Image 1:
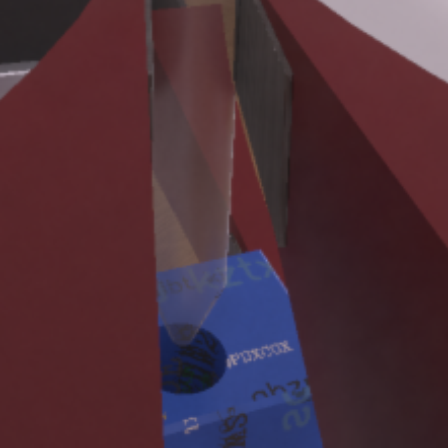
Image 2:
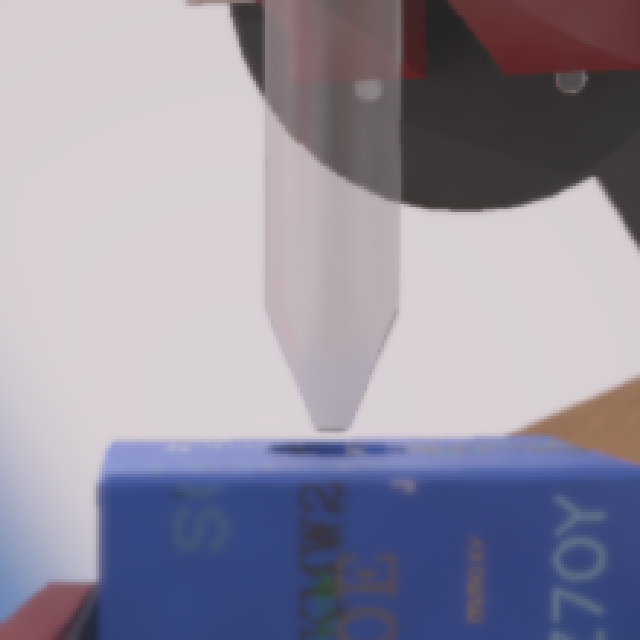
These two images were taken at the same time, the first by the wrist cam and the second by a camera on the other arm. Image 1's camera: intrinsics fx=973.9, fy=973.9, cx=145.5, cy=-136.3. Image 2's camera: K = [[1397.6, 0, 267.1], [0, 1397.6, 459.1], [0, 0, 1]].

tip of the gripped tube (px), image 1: [181, 337]
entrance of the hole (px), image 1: [181, 357]
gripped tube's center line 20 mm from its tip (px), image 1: [186, 218]
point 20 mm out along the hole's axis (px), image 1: [186, 238]
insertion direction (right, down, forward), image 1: [-0.02, 0.95, 0.30]
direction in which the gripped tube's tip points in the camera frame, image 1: [-0.02, 0.95, 0.30]
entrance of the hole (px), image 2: [335, 448]
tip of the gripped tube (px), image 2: [331, 430]
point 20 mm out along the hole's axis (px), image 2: [336, 221]
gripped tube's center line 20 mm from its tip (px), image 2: [332, 199]
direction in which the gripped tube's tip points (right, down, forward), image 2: [0.00, 0.99, 0.11]
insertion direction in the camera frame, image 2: [0.00, 0.99, 0.11]
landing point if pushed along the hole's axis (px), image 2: [331, 450]
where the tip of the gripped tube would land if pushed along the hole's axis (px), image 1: [181, 347]

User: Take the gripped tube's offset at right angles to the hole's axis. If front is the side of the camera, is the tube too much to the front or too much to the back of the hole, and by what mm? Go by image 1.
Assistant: Too much to the back, 1.7 mm.

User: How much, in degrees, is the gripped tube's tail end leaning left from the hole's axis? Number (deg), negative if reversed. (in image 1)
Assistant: 0

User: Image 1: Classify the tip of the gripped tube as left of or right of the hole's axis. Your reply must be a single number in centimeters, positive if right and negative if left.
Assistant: -0.01

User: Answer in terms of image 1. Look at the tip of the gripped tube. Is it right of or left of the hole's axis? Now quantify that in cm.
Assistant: 0.01 cm left

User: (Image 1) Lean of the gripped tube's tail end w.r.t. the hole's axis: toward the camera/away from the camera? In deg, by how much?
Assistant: 0 degrees
